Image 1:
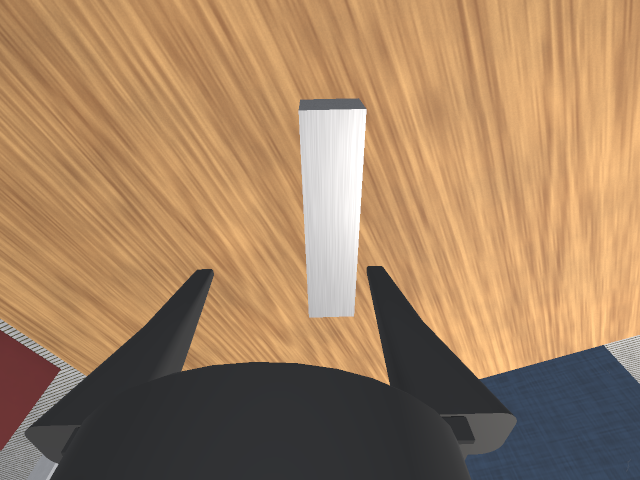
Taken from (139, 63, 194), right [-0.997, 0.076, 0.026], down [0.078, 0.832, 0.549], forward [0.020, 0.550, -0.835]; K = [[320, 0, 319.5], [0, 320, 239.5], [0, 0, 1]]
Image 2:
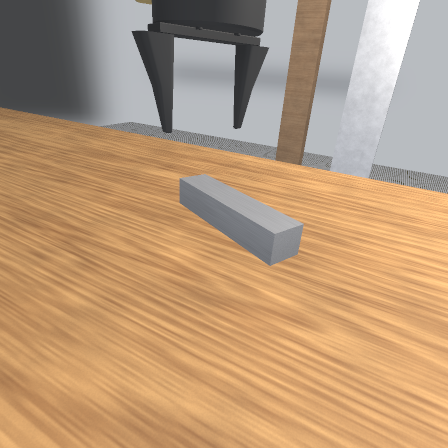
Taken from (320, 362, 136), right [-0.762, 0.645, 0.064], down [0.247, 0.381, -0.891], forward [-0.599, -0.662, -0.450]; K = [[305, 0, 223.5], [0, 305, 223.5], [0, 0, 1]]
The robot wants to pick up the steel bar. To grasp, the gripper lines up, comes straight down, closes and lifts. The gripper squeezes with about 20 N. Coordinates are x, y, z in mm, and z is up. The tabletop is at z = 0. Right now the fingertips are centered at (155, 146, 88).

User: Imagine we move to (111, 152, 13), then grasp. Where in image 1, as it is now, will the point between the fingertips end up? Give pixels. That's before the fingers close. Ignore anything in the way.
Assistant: (368, 196)

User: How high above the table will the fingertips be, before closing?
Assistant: 13 mm

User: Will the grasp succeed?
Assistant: No

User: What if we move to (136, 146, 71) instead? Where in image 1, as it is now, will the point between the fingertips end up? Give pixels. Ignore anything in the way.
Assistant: (334, 243)

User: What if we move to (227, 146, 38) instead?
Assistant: (167, 223)
